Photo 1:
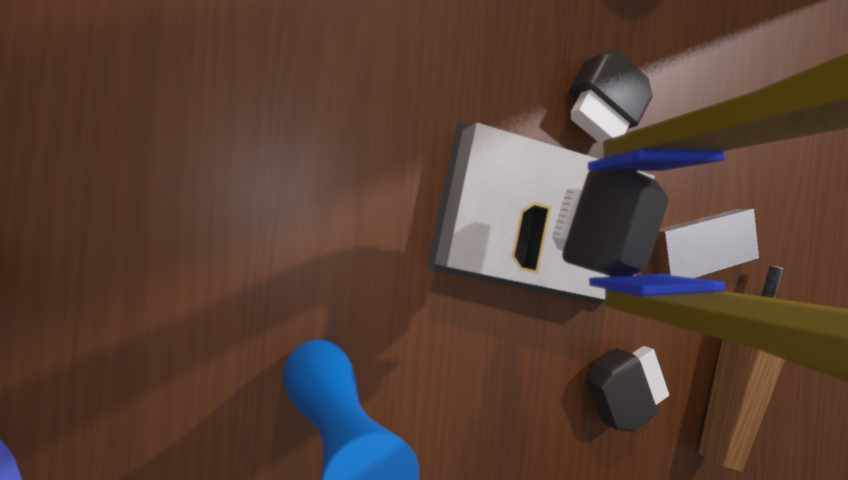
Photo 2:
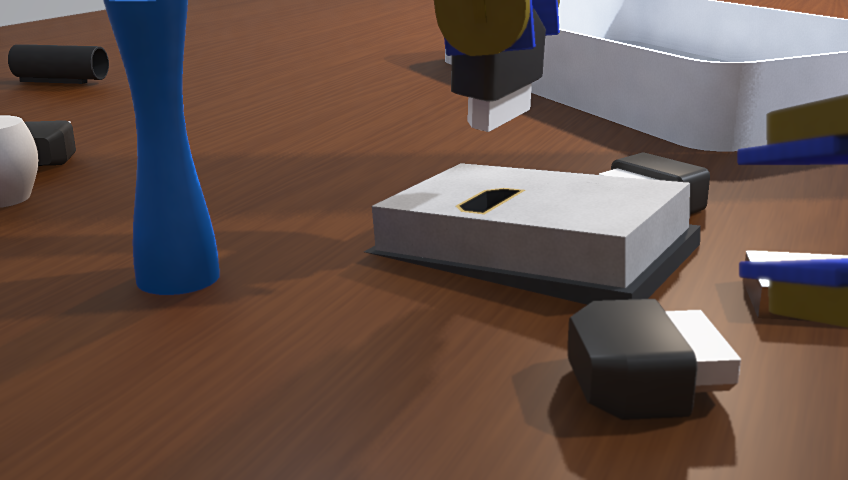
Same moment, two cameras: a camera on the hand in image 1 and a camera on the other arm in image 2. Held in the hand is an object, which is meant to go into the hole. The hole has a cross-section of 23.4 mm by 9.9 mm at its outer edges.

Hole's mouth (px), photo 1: [530, 236]
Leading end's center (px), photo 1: [569, 216]
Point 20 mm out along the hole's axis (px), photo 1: [560, 238]
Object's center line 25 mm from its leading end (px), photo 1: [630, 226]
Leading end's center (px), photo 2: [496, 117]
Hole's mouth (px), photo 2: [487, 199]
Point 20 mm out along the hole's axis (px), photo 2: [484, 131]
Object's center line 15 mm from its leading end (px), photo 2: [498, 67]
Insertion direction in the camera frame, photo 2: [0.07, 0.95, 0.32]
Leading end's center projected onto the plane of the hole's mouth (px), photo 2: [499, 193]
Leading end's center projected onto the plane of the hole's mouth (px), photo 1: [534, 217]

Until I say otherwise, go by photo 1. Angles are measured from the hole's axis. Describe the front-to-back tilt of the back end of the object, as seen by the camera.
Leaning away from the camera

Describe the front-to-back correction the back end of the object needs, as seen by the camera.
Leaning toward the camera

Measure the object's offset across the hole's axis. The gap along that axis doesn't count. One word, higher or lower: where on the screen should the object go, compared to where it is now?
lower

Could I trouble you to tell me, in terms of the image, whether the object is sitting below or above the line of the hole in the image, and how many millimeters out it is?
Above, 7.2 mm

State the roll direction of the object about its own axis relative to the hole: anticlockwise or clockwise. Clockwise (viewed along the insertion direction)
Clockwise

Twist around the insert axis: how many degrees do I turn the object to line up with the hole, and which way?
4°, counterclockwise

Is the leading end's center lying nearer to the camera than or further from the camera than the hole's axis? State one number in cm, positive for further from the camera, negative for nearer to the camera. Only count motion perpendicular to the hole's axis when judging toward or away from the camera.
0.14

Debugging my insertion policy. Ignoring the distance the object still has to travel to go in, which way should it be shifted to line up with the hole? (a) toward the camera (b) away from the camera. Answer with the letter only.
a

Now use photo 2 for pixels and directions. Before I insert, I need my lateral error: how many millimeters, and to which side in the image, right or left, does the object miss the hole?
3.5 mm, right

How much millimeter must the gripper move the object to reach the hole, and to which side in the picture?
3.5 mm to the left
